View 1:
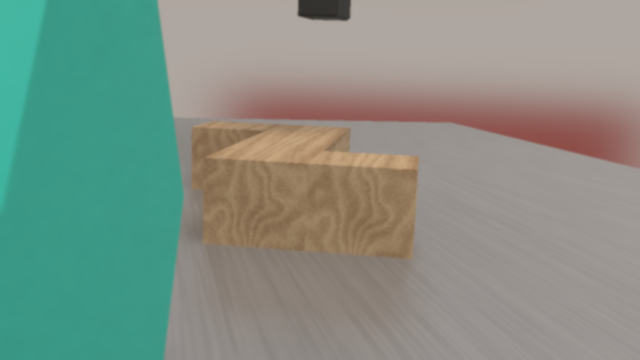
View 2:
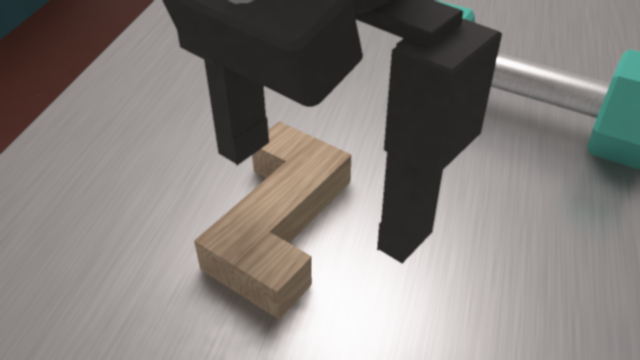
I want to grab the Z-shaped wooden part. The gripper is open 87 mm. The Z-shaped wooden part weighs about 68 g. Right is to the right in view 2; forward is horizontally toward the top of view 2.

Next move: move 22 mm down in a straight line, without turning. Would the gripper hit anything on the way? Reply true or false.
false
